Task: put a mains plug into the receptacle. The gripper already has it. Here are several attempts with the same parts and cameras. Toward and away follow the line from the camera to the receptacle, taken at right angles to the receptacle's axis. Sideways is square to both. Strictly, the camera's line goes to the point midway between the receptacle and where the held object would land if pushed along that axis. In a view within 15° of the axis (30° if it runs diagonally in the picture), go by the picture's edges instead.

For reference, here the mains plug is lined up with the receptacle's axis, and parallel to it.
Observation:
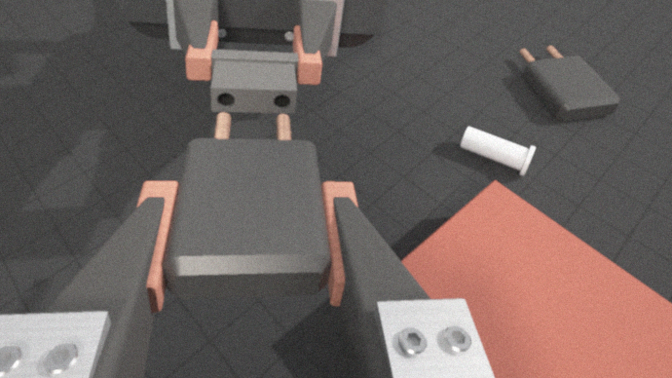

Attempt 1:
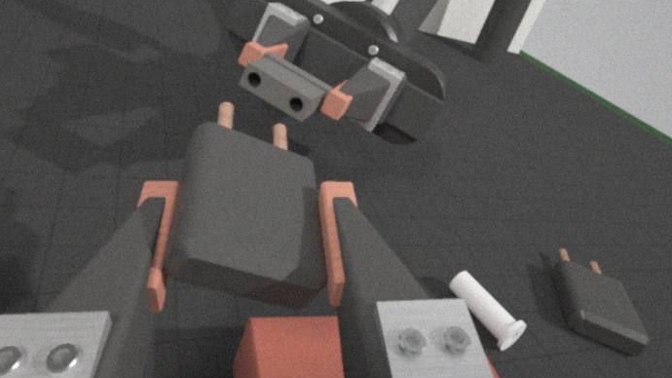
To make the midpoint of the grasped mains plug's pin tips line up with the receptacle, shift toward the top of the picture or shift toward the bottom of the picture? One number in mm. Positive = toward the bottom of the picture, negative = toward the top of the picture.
-5
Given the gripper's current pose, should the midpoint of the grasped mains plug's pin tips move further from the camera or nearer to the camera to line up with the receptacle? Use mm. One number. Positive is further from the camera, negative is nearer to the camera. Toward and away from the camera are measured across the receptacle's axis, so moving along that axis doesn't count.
+1
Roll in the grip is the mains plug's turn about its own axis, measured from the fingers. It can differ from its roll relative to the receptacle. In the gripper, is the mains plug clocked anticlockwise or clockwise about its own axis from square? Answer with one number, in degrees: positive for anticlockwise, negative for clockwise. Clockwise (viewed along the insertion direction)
-25.2
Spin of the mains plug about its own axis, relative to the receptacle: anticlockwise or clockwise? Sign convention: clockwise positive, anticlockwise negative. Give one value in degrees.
+5.9
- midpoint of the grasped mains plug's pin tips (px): (253, 117)
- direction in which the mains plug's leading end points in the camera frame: [-0.11, -0.59, 0.80]

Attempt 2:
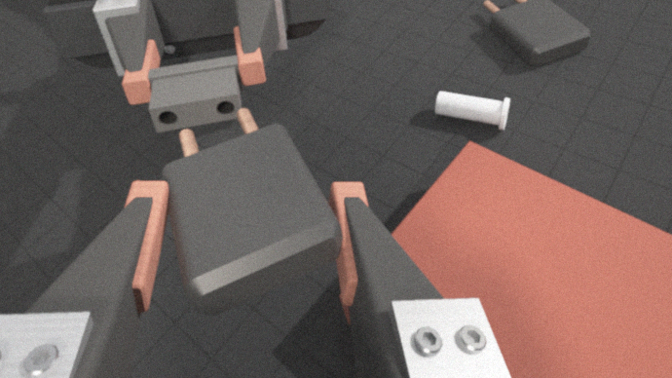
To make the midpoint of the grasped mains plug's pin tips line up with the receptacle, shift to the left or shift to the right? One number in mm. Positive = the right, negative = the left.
-6
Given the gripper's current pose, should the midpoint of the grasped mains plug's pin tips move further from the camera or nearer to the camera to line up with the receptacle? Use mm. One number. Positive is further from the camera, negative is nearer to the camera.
+1
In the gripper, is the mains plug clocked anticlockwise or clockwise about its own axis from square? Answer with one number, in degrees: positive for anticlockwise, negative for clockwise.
+15.5
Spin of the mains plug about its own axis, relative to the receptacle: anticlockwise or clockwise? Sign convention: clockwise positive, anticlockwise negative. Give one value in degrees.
-5.0
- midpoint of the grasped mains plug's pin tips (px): (214, 123)
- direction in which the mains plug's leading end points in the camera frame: [-0.39, -0.53, 0.75]

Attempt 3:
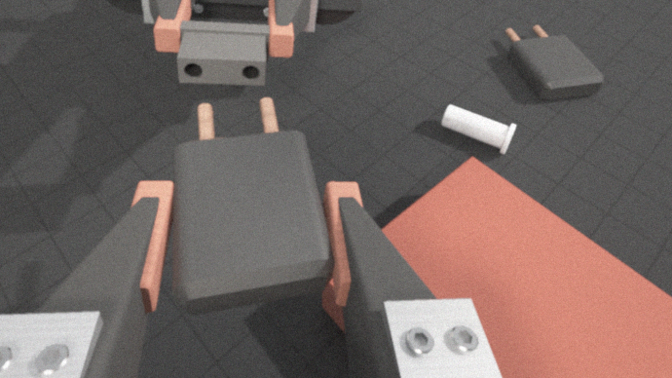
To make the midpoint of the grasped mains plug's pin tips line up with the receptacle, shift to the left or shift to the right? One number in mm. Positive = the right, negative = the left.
-5
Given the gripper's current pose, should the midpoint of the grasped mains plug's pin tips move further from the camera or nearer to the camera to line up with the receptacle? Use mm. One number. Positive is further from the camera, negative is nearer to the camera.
-2
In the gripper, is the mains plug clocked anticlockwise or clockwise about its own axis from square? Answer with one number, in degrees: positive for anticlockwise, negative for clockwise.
+2.9
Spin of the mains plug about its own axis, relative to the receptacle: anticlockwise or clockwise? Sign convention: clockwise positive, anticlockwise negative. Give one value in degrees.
-3.5
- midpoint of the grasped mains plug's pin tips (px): (235, 104)
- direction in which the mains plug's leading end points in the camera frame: [-0.21, -0.71, 0.67]
